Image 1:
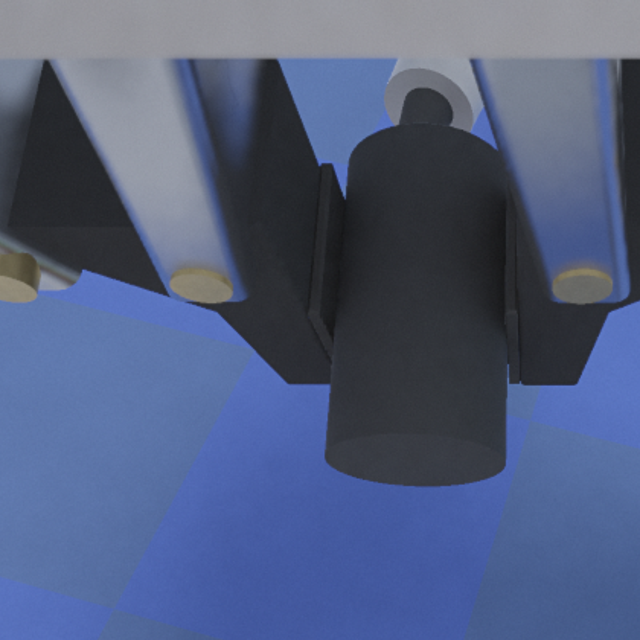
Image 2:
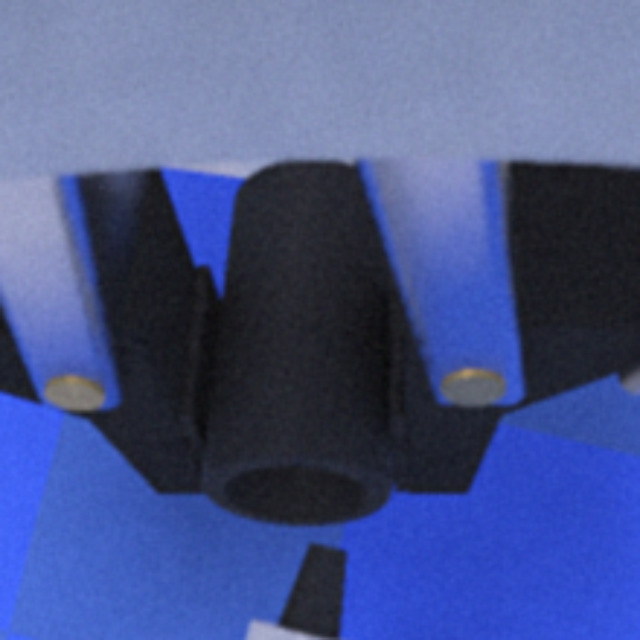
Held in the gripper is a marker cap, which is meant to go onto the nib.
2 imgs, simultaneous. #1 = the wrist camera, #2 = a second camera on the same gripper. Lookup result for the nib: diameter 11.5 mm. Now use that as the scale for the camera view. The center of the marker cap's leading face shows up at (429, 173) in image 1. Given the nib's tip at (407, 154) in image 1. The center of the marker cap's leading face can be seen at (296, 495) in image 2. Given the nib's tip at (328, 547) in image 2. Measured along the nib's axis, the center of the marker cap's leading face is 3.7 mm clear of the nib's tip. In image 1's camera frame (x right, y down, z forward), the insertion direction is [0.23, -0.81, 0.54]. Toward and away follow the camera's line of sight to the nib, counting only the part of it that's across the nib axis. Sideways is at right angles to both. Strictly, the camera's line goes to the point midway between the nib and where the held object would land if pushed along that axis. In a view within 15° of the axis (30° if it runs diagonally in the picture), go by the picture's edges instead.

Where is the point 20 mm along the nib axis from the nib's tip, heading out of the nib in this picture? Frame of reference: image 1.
(344, 289)
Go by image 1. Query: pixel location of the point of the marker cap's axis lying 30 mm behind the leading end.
(416, 450)
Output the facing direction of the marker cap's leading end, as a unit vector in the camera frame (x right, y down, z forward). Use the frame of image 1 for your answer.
[0.01, -0.95, 0.32]
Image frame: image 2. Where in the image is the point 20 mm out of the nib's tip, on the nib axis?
(381, 331)
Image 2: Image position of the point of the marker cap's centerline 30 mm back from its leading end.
(313, 220)
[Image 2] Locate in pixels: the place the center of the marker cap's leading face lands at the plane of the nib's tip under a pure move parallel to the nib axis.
(286, 536)
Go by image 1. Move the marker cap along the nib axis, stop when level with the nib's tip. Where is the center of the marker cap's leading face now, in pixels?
(439, 150)
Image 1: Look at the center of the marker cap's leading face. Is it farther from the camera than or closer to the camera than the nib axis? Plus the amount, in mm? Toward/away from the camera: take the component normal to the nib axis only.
closer, 2.6 mm
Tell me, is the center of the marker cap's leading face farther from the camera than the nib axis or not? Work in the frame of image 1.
no
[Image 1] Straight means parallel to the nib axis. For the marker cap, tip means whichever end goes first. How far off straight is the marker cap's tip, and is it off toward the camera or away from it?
8.8°, toward the camera
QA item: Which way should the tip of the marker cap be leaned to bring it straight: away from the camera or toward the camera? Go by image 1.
The tip should be leaned 8.8° away from the camera.
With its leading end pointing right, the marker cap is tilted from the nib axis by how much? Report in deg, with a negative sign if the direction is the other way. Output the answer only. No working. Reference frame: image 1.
-17.7
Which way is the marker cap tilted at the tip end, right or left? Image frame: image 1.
Left
